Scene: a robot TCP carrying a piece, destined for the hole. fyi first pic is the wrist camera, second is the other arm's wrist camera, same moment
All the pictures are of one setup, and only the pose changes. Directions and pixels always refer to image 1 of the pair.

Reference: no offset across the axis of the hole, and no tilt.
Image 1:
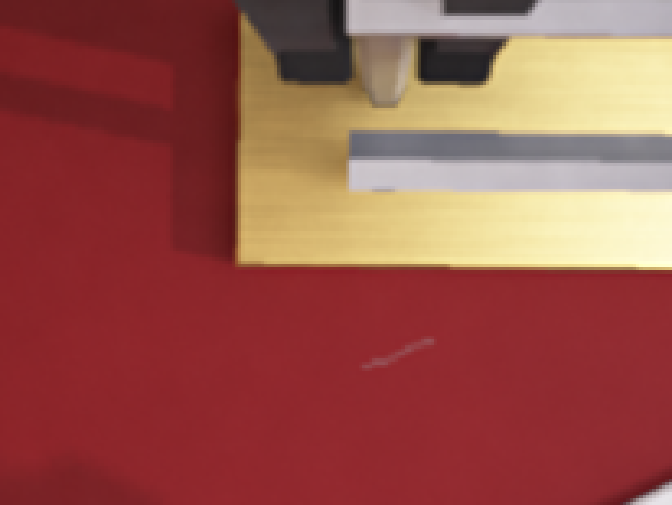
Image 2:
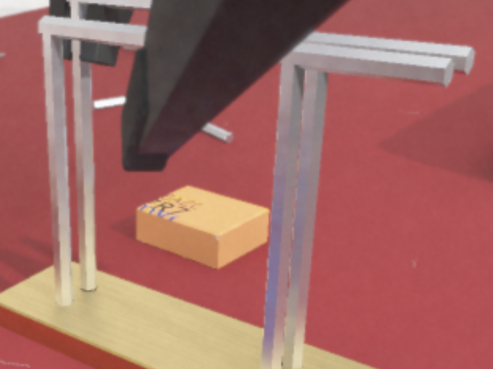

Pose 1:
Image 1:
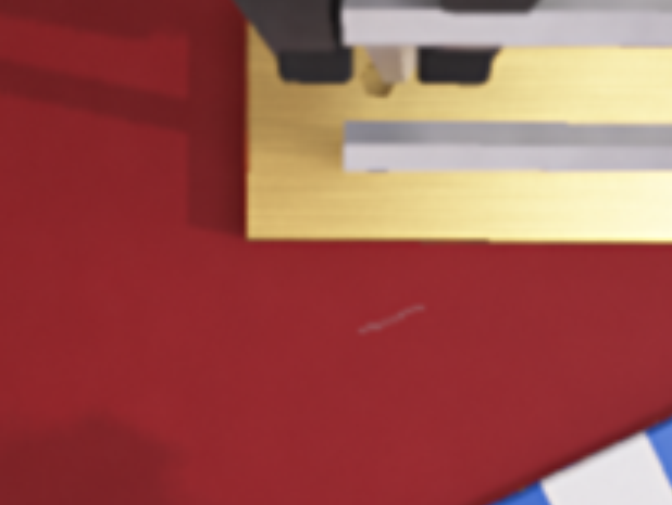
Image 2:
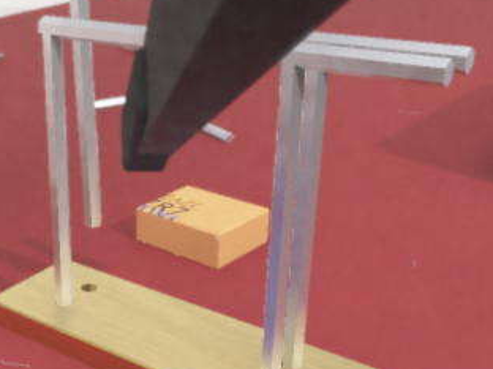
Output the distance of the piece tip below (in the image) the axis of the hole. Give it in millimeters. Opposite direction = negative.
-0.3
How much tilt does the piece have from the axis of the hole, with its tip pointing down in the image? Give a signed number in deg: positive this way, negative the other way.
-2
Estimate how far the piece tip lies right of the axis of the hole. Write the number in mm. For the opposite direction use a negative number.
1.9
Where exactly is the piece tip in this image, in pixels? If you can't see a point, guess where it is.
(395, 66)

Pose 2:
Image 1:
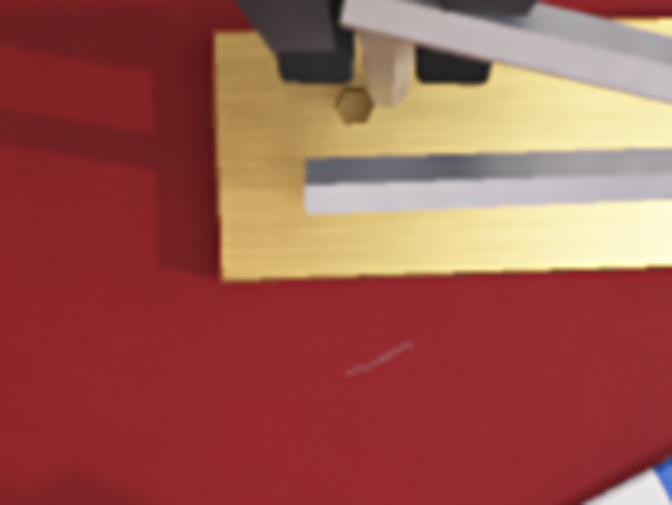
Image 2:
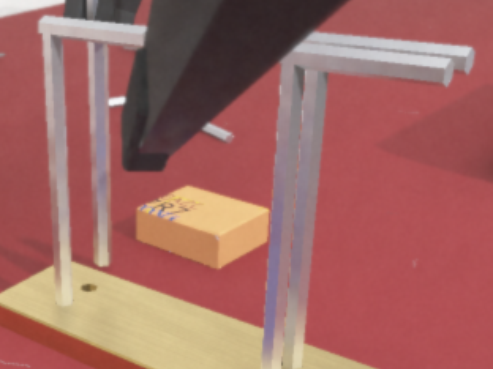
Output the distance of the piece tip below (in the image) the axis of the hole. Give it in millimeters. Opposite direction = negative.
-1.4
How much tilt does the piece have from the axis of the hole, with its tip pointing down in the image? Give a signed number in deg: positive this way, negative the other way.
0
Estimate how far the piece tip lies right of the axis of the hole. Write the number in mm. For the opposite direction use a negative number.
3.8
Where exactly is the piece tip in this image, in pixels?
(387, 89)

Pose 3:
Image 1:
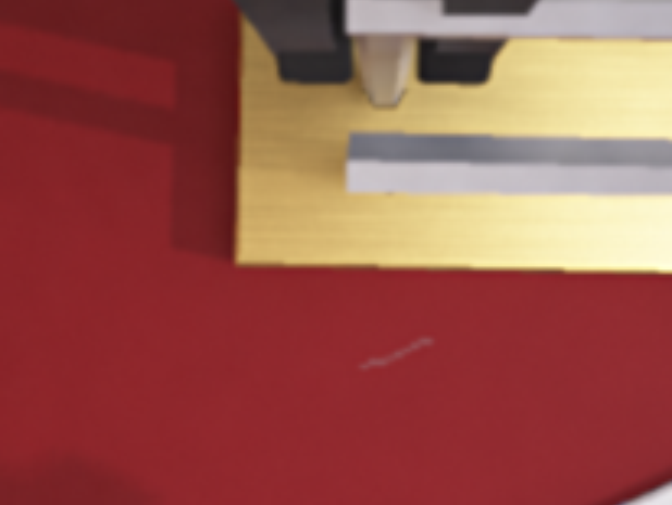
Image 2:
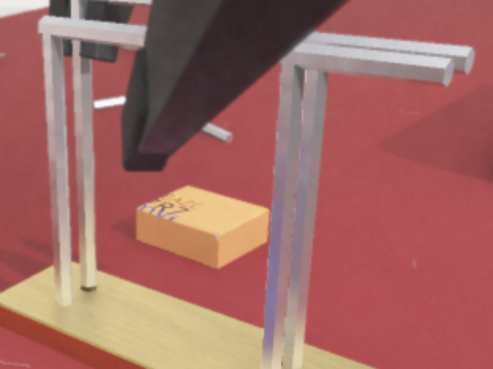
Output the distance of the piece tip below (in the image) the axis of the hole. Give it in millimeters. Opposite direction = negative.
-0.1
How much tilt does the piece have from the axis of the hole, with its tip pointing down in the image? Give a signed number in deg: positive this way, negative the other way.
0
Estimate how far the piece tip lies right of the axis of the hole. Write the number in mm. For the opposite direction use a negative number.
0.0
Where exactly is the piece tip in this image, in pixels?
(384, 88)
